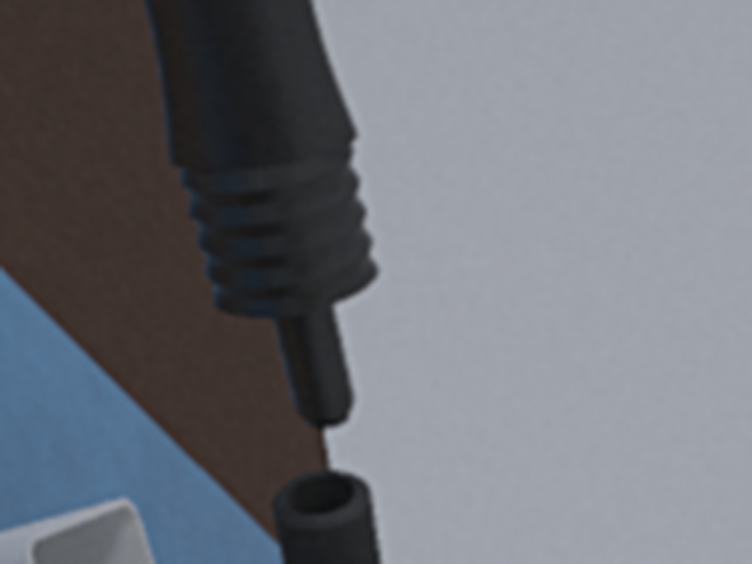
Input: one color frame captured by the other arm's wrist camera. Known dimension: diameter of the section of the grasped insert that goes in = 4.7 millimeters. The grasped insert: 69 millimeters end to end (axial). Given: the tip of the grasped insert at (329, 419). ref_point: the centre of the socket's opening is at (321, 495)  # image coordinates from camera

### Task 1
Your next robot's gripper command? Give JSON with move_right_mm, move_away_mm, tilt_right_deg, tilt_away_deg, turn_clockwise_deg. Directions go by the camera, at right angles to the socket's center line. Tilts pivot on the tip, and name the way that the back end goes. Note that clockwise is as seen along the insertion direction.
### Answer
{"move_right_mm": -1.6, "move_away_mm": -2.5, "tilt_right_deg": 4, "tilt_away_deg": -5, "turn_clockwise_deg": 0}
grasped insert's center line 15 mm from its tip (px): (285, 237)
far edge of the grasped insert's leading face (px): (327, 410)
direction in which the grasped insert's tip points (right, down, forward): [0.11, 0.86, 0.50]
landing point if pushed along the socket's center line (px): (338, 474)
